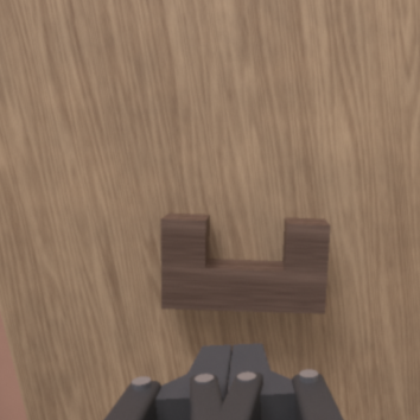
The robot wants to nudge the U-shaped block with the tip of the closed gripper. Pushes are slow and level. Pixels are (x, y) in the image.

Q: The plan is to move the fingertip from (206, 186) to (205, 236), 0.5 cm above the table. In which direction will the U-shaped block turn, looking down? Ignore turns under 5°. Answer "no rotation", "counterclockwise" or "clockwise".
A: counterclockwise
